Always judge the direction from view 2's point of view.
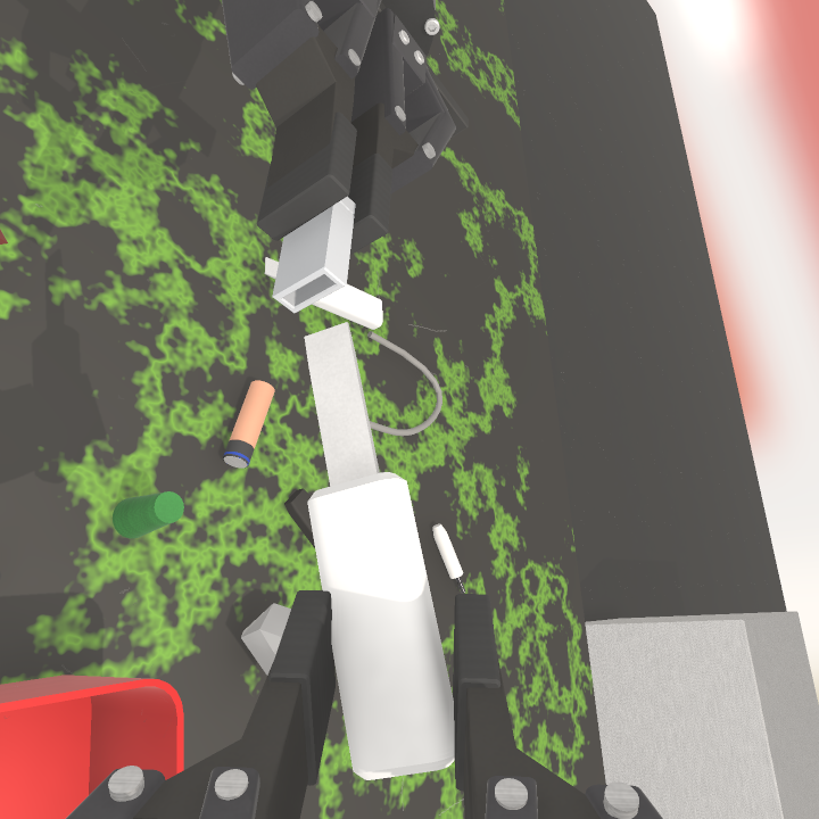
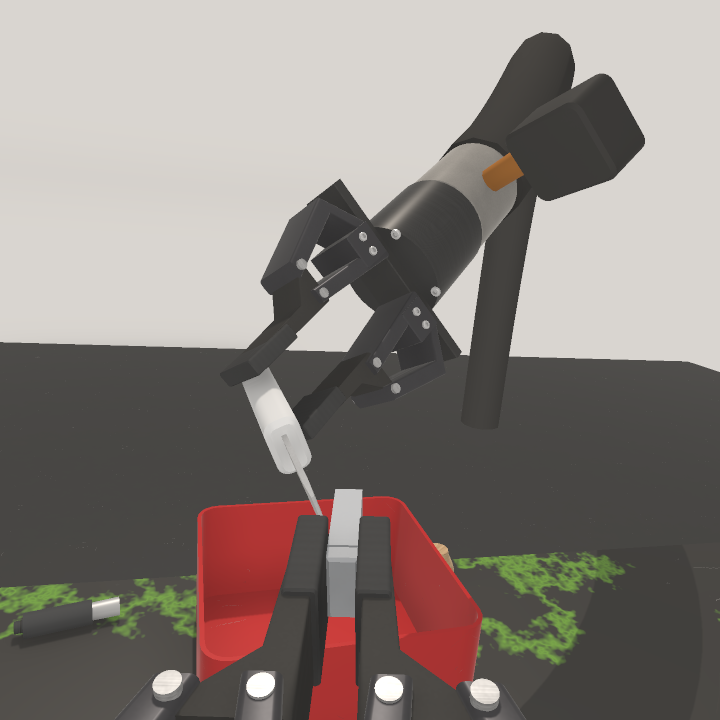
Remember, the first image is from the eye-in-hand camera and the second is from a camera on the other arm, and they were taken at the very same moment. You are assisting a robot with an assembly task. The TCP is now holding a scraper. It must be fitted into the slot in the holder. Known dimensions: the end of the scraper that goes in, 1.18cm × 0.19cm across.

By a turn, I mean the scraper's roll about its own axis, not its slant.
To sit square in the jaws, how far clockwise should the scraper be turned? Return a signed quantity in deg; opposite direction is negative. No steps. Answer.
-17
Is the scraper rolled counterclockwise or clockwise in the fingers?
Clockwise
